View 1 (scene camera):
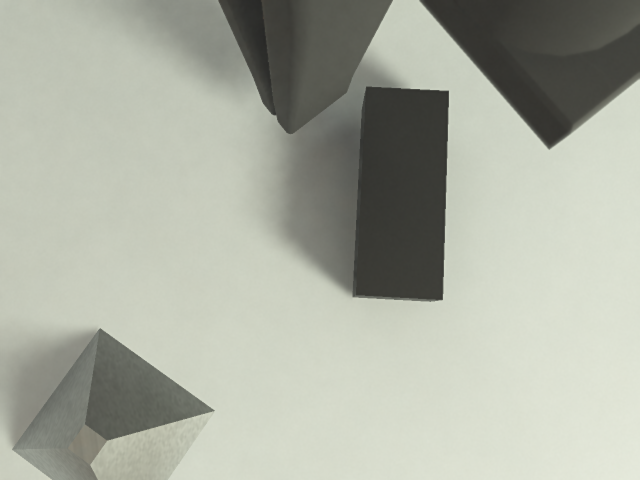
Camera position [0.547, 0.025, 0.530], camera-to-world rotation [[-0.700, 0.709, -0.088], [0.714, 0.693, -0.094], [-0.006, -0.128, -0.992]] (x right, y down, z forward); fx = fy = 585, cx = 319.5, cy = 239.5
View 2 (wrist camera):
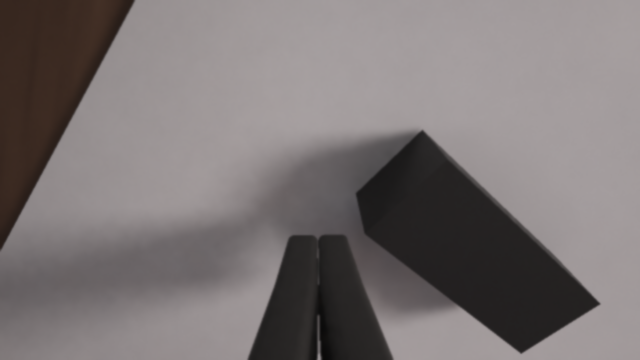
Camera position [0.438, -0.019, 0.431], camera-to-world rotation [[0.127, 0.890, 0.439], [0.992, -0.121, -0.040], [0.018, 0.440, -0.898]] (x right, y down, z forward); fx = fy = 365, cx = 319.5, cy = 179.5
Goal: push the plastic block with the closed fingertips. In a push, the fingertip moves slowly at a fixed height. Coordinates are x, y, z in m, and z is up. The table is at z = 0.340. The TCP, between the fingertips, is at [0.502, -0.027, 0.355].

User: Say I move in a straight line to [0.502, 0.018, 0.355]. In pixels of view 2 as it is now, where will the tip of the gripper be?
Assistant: [489, 252]

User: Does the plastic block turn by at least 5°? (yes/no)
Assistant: yes

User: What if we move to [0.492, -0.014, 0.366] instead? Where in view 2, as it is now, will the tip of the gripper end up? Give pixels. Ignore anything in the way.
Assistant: [367, 261]

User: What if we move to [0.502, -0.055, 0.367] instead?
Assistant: [199, 317]

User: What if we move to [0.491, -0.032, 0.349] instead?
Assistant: [292, 224]
